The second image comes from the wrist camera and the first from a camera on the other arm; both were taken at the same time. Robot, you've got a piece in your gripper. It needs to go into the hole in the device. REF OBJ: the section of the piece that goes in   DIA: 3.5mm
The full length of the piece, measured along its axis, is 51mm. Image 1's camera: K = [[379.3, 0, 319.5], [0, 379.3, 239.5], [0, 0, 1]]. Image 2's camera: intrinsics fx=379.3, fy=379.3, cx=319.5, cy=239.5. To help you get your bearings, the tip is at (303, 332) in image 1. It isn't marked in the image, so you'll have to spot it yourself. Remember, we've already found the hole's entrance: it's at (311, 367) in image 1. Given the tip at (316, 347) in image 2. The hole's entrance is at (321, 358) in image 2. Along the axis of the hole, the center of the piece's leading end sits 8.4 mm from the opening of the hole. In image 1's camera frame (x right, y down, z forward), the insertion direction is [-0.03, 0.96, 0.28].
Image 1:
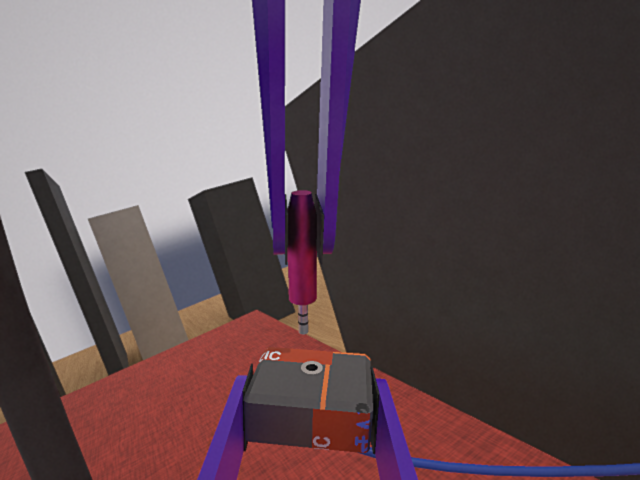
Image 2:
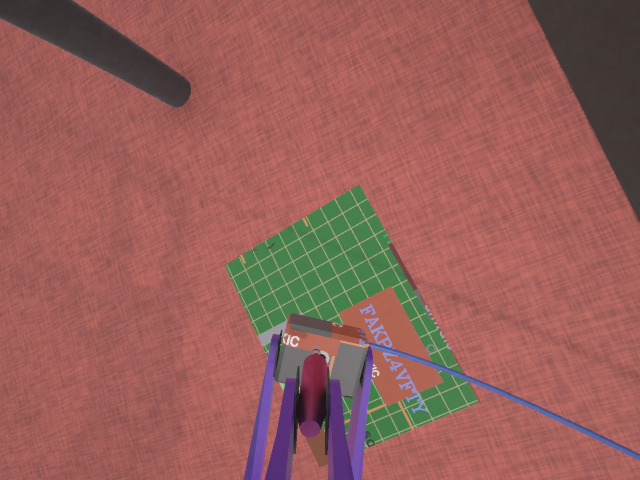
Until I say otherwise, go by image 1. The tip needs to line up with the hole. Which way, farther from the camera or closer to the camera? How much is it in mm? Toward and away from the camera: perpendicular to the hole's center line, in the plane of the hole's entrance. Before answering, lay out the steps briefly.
Image 1: tip at (303, 332), hole at (311, 367)
Image 2: tip at (316, 347), hole at (321, 358)
Let g be the gap along the axis, d the offset away from image 1's camera, and s the offset to the right in image 1
s ≈ -3.2 mm
In image 1 it looks 11.7 mm out along the axis: 0.82 g + 0.57 d + 0.01 s = 11.7
In image 2 it looks -4.4 mm out along the axis: 0.42 g - 0.9 d + 0.12 s = -4.4
Solving: g = 8.5 mm, d = 8.4 mm
=> closer, 8.4 mm

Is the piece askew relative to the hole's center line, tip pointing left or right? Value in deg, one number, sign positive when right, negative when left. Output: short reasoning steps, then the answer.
Tip at (303, 332)
50 mm back along its center line: (301, 195)
If it were straight, that would be at (305, 192)
The difference has a component of 3.9 px left
At about 3.2 px/mm, that's 3.9 / 3.2 = 1.2 mm
Its tail end leans asin(1.2 / 50) = 1° that way, so its tip points right
=> 1

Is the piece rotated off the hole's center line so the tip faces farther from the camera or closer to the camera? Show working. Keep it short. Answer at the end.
Tip at (303, 332)
50 mm back along its center line: (301, 195)
If it were straight, that would be at (305, 192)
The difference has a component of 2.2 px closer to the camera
At about 0.54 px/mm, that's 2.2 / 0.54 = 4.1 mm
Its tail end leans asin(4.1 / 50) = 5° that way, so its tip points farther from the camera
=> farther
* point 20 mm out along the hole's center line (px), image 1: (313, 314)
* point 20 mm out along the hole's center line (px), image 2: (321, 379)
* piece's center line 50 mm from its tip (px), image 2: (310, 426)
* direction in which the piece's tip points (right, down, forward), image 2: [0.03, -0.21, 0.98]
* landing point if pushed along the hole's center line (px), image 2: (316, 340)
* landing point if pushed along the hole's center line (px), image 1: (303, 353)
